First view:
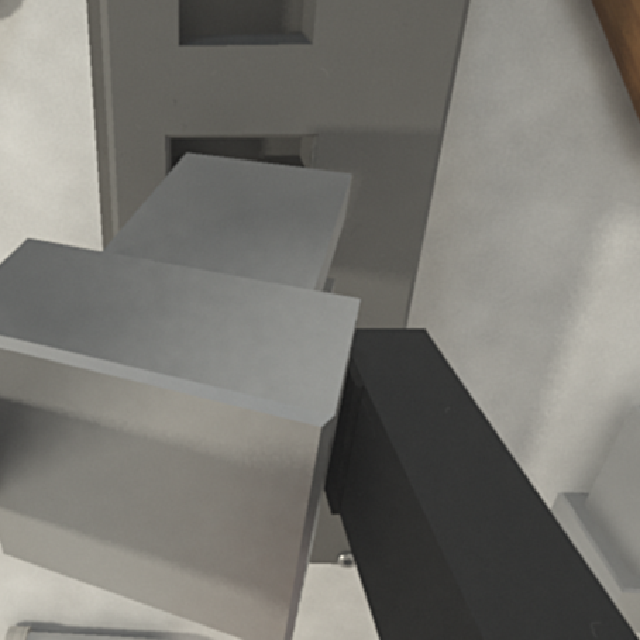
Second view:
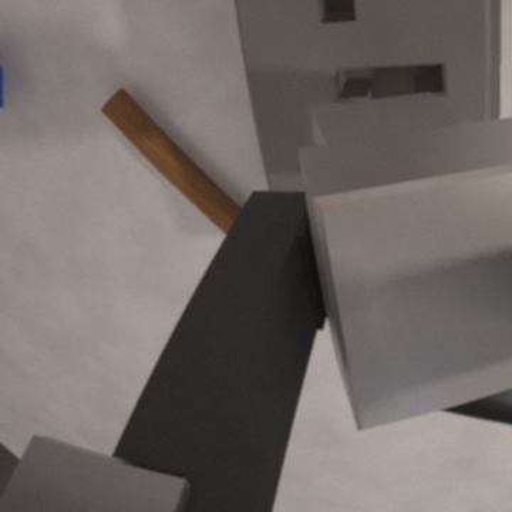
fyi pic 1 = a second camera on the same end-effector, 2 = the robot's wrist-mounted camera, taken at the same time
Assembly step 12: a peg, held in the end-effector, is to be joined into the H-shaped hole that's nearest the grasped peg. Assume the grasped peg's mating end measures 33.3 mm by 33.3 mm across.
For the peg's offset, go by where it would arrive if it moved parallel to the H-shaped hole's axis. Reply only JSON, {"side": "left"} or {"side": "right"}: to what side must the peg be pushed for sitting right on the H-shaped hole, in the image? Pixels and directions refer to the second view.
{"side": "right"}

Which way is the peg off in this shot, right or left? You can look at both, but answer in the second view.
It's off to the left.

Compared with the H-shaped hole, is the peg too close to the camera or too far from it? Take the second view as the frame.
Too far

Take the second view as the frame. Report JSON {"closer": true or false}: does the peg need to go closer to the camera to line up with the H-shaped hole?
{"closer": true}

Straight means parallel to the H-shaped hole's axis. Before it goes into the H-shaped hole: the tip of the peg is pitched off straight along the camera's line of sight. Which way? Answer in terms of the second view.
Away from the lens

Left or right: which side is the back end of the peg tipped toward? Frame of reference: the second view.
Right
